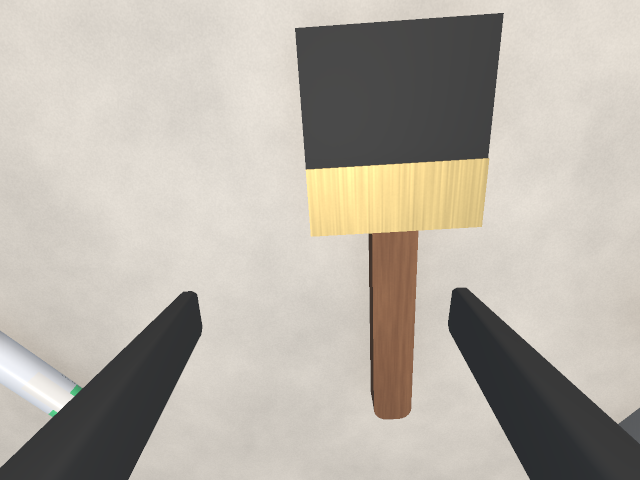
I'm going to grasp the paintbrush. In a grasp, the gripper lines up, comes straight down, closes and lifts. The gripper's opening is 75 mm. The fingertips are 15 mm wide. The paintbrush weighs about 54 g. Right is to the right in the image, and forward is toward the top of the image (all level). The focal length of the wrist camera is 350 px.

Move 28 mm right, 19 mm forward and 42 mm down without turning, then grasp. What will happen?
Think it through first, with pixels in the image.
Open fingertips: (298, 210) and (489, 207)
Their height above the table: 8 mm
Way in: clear.
The fingers overlap it by 5 mm from their tips.
Width at the pads: 66 mm
Once gripped, the pads press on it head-on.
Weight: about 54 g
Center of mass: (392, 207), 2 mm horizontally from the middle of where it's gripped
The pads can hold that.
Answer: It's held firmly, and lifts cleanly.
